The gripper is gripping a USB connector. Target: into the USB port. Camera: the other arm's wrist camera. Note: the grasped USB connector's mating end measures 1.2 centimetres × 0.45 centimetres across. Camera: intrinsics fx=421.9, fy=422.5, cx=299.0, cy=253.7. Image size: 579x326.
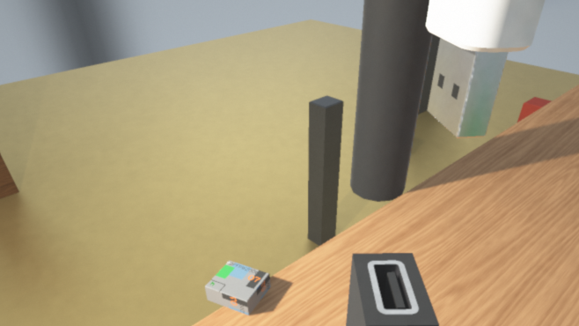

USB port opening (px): (391, 285)
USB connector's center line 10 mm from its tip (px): (469, 53)
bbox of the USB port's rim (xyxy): [373, 264, 412, 309]
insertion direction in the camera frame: [0.00, 0.80, 0.61]
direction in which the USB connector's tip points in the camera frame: [0.00, 0.80, 0.61]
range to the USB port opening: 7.9 cm
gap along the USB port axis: 27.4 mm
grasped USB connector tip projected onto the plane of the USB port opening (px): (423, 261)
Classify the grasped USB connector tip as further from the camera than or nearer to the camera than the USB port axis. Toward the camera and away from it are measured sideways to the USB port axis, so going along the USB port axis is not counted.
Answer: further
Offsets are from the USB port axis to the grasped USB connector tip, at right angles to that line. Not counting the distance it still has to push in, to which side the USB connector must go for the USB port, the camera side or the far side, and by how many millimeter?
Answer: To the camera side, 9.0 mm.
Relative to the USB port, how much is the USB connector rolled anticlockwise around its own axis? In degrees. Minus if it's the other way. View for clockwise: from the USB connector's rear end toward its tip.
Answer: 6
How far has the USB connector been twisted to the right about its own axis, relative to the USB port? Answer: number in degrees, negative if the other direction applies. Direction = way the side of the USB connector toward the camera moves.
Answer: 6
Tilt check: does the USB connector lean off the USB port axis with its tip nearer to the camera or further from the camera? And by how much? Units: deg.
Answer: 0 deg
